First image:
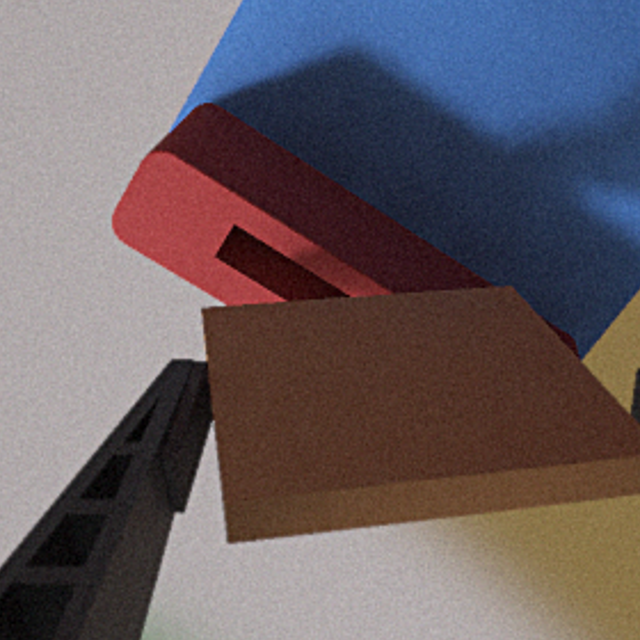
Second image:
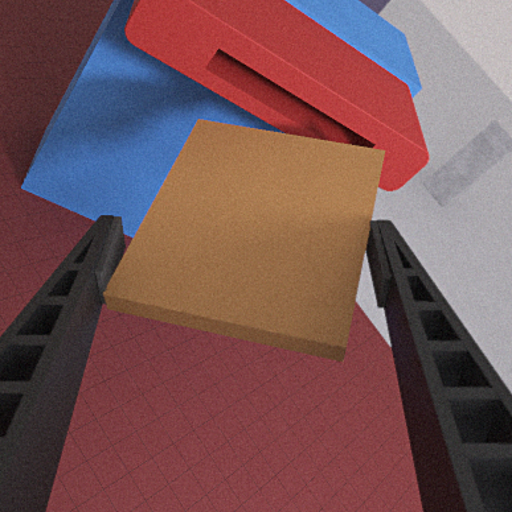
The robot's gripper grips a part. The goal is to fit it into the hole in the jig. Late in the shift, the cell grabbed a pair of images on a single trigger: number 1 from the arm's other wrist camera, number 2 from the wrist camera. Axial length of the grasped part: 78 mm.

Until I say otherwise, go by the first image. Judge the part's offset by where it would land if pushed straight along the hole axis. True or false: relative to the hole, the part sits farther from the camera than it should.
False
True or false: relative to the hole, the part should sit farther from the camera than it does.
True
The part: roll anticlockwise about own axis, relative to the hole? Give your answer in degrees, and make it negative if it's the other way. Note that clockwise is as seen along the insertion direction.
33
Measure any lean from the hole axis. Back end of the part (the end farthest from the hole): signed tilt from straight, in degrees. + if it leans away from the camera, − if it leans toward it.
-5°
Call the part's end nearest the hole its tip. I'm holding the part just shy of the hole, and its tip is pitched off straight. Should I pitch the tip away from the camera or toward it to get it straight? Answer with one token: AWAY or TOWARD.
TOWARD
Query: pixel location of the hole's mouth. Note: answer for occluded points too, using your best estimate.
(357, 322)
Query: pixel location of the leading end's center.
(361, 311)
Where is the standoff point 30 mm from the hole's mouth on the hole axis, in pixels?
(345, 384)
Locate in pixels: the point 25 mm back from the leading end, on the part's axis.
(384, 357)
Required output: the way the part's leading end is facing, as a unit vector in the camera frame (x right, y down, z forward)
[-0.25, -0.42, 0.87]
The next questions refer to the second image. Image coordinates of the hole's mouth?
(294, 108)
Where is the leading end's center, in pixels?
(289, 142)
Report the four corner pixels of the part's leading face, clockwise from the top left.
(198, 118), (385, 150), (382, 166), (199, 134)
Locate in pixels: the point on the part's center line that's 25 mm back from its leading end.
(271, 190)
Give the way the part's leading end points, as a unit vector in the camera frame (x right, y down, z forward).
[0.25, -0.72, 0.65]
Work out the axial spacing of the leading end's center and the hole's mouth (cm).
1.0
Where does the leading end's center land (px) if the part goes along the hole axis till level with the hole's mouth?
(288, 125)
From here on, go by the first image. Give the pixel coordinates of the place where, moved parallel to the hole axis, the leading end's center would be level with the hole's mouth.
(365, 293)
